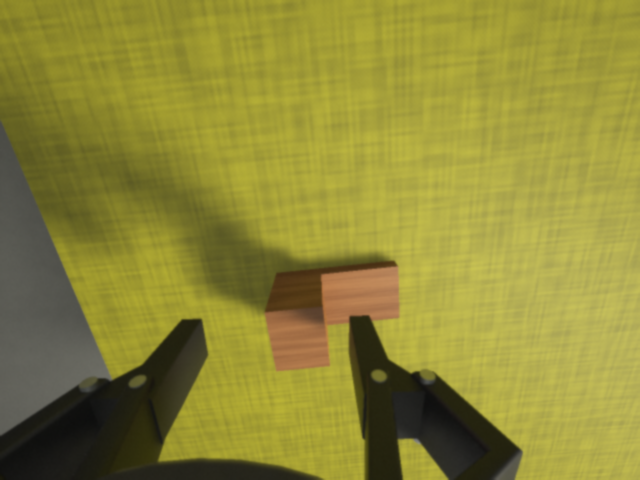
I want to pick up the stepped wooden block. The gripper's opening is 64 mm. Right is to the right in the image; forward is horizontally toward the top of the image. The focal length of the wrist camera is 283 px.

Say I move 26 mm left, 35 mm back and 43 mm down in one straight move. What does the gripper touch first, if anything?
The stepped wooden block

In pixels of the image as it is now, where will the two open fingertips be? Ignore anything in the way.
(196, 340) and (298, 338)

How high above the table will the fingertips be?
12 mm

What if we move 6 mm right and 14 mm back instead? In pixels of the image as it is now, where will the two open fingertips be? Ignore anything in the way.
(222, 362) and (360, 359)

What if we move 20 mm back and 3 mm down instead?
(213, 367) and (346, 364)

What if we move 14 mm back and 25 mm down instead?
(225, 329) and (342, 327)

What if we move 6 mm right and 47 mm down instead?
(243, 286) and (349, 284)

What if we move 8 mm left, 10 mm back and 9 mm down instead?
(197, 343) and (328, 340)
